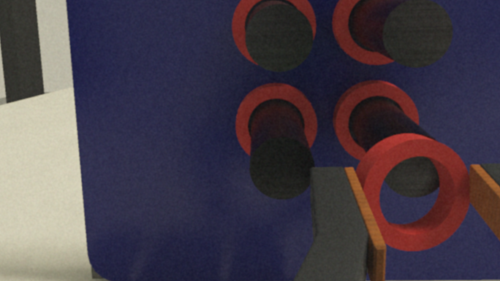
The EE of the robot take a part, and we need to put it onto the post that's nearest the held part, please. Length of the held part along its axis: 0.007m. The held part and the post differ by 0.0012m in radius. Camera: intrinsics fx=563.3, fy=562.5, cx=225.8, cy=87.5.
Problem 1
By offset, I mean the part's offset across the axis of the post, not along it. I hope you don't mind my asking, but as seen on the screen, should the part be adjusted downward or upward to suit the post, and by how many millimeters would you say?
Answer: Upward, 4.6 mm

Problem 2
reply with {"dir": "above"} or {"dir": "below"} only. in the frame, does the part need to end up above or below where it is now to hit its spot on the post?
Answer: {"dir": "above"}

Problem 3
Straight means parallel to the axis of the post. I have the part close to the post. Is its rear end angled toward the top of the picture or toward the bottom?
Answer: Top

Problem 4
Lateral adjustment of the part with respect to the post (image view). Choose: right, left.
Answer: Right

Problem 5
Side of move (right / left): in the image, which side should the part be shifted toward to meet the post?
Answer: Right

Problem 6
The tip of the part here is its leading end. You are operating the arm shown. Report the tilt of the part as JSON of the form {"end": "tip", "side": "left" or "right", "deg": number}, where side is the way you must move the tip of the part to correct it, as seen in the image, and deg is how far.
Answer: {"end": "tip", "side": "right", "deg": 11.4}

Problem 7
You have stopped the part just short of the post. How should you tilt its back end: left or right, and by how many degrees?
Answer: Left, 11.4°
